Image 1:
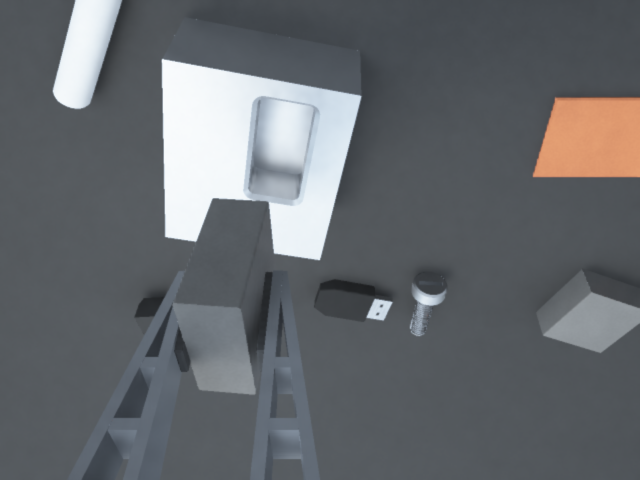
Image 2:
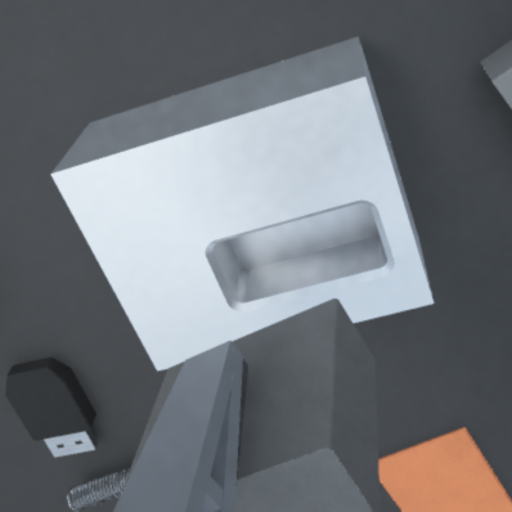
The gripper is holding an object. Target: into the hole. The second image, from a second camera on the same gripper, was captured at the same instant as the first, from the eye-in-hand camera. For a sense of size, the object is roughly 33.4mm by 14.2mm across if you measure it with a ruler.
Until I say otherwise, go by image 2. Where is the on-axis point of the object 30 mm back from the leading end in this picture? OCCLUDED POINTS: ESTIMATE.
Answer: (244, 506)
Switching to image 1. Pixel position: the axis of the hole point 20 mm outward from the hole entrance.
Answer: (273, 196)
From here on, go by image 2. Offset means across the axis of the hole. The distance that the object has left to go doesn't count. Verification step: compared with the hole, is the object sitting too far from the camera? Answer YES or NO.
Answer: NO
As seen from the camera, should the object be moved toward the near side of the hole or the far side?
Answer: far
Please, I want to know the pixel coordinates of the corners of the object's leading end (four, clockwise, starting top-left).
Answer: (166, 368), (337, 296), (376, 361), (208, 426)
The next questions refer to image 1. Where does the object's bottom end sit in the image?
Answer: (247, 247)
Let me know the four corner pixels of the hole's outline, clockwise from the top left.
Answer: (257, 99), (316, 109), (298, 203), (247, 195)
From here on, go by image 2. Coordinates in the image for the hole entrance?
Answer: (299, 258)
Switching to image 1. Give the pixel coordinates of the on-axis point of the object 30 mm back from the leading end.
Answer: (220, 341)
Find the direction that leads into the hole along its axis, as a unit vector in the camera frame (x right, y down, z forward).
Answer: [0.03, -0.69, 0.72]
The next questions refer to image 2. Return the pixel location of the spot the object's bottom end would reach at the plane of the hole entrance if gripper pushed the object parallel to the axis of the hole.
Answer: (280, 244)
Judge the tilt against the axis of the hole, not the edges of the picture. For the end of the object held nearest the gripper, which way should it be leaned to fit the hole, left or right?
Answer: right
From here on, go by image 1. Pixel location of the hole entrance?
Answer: (279, 155)
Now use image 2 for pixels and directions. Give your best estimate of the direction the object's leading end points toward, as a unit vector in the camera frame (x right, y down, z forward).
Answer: [0.09, -0.42, 0.90]
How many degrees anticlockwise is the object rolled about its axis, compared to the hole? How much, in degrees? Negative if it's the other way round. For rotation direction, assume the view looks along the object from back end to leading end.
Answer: 11
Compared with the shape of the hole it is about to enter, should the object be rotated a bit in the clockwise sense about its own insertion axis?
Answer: Yes
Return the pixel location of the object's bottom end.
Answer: (269, 365)
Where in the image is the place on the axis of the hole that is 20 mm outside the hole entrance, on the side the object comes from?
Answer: (296, 313)
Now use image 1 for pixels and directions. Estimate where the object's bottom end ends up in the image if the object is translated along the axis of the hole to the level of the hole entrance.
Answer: (263, 160)
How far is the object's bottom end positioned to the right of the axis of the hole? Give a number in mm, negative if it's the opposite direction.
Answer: -4.5
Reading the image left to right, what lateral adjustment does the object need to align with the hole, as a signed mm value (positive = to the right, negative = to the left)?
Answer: +4.5 mm
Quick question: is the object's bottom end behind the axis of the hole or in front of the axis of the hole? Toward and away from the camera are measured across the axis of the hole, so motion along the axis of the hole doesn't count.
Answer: Behind
